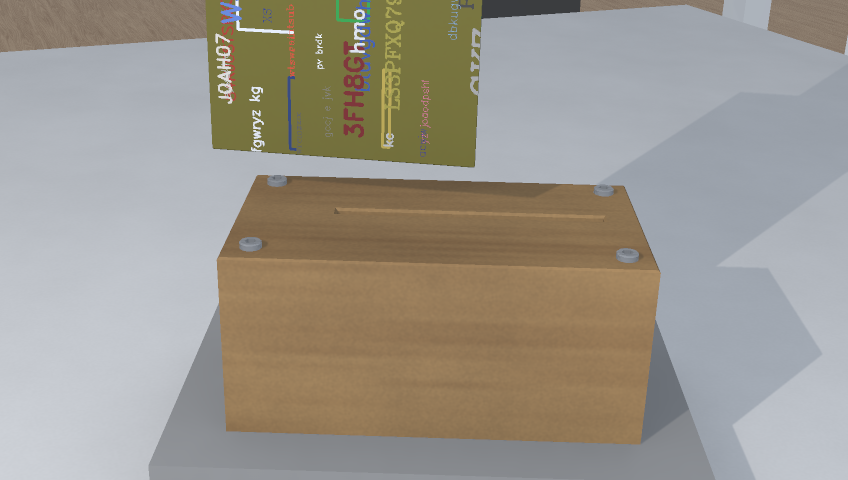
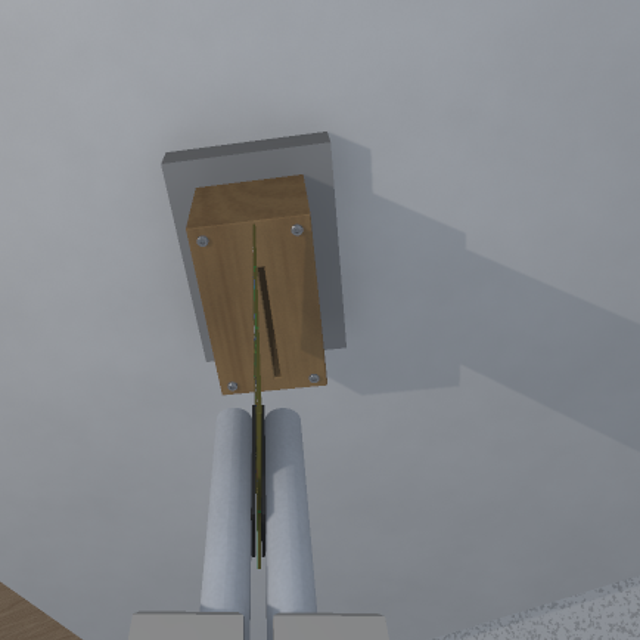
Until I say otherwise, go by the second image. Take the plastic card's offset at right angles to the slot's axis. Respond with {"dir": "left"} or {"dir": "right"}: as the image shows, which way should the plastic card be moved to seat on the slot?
{"dir": "right"}
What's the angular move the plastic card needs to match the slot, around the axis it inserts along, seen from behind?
8 degrees counterclockwise
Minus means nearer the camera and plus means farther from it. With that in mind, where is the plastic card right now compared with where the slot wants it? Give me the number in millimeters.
-26 mm
